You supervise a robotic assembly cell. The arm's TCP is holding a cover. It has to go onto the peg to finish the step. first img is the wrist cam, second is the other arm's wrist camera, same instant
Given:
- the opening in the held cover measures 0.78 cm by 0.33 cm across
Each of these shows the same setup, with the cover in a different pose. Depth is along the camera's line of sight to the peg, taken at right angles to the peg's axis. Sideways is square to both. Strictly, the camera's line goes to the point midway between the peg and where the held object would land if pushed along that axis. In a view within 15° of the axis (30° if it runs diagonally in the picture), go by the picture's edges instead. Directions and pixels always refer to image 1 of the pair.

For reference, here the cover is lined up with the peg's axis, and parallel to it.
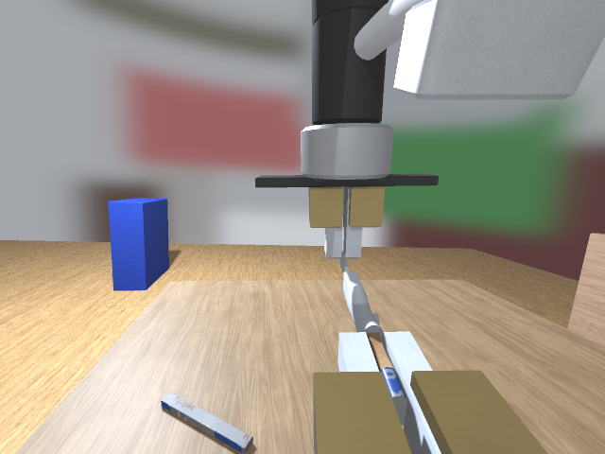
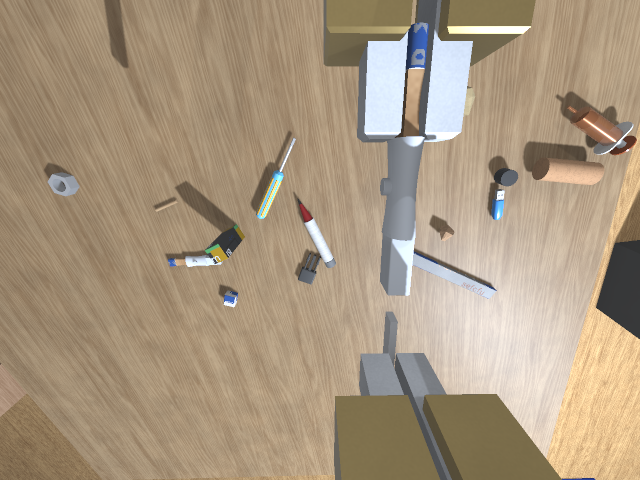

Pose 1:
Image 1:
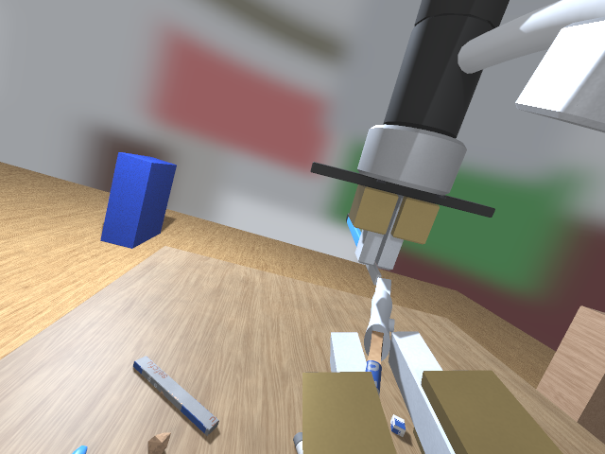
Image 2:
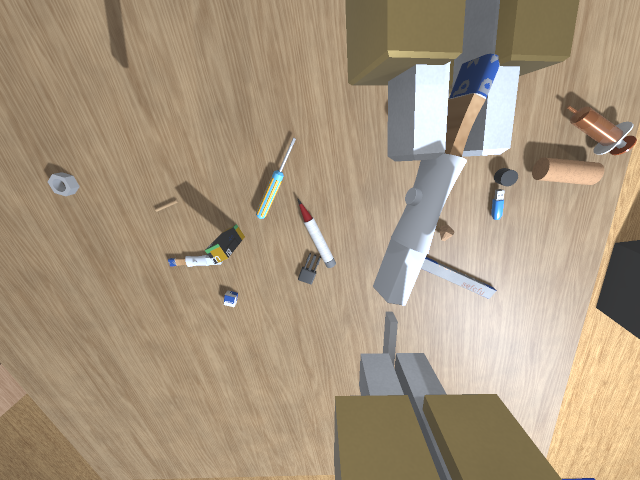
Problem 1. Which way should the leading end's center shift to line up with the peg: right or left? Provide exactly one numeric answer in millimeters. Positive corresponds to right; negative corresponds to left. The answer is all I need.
-1.3
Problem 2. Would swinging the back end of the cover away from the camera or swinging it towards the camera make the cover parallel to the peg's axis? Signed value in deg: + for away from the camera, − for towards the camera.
+10
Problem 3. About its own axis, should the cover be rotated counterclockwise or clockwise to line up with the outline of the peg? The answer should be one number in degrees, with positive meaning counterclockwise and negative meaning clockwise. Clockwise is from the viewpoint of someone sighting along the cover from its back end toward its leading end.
-14
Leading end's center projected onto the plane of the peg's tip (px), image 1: (380, 280)
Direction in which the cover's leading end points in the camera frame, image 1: [0.35, -0.22, 0.91]

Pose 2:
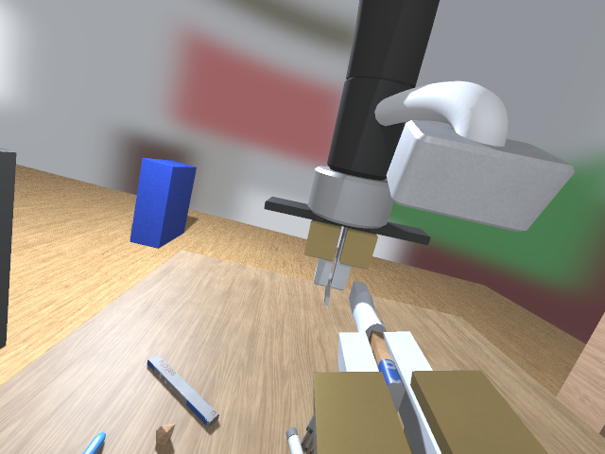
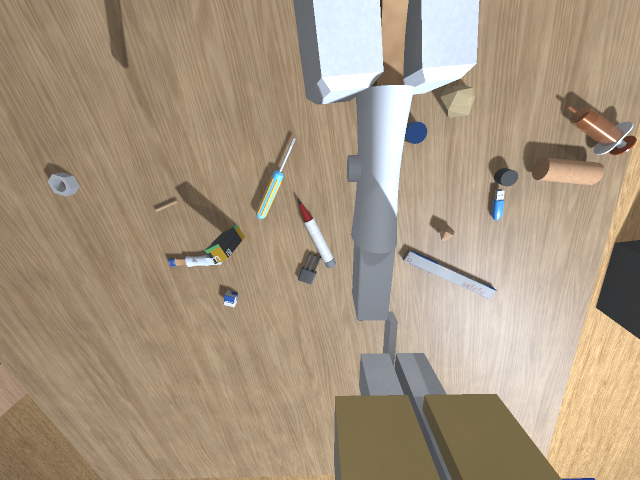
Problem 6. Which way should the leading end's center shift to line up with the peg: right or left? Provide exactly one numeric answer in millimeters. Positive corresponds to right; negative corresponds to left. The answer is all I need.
-19.5
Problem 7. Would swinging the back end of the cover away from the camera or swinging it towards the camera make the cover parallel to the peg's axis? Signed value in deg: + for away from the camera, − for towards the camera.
+8
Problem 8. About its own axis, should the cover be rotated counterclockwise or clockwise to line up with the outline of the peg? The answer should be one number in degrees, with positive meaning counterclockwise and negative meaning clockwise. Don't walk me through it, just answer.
+1
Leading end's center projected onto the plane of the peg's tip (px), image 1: (355, 276)
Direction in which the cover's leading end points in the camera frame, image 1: [0.08, -0.17, 0.98]

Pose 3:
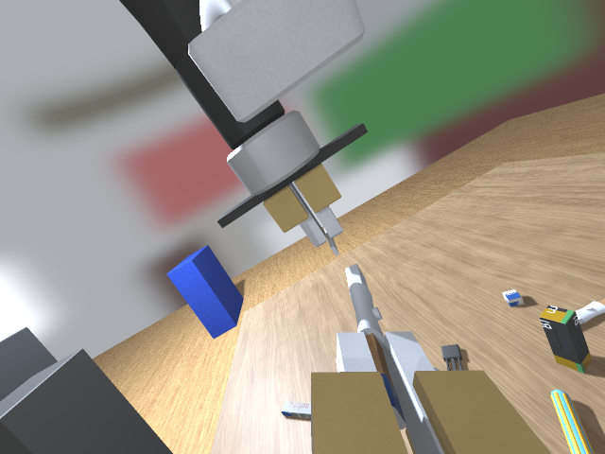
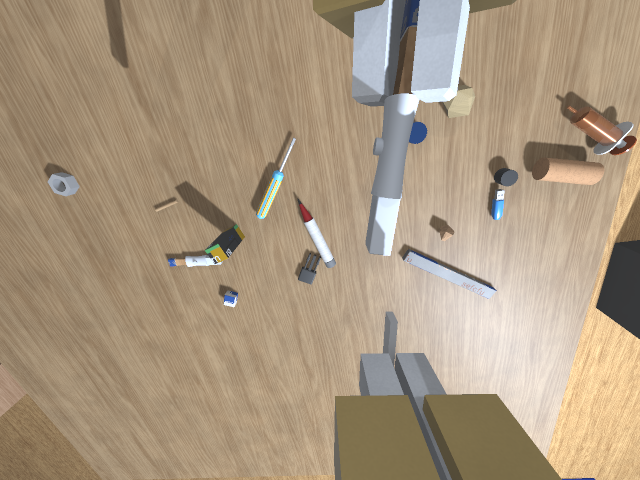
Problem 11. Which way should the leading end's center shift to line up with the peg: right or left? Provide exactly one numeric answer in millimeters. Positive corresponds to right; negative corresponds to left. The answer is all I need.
-6.3
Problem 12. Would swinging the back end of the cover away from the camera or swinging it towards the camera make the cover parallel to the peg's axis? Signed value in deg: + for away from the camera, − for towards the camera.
0
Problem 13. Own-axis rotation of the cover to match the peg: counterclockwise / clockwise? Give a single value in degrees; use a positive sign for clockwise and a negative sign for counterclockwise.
-3
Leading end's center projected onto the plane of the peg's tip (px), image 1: (346, 254)
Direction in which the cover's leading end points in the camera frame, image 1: [0.05, -0.39, 0.92]
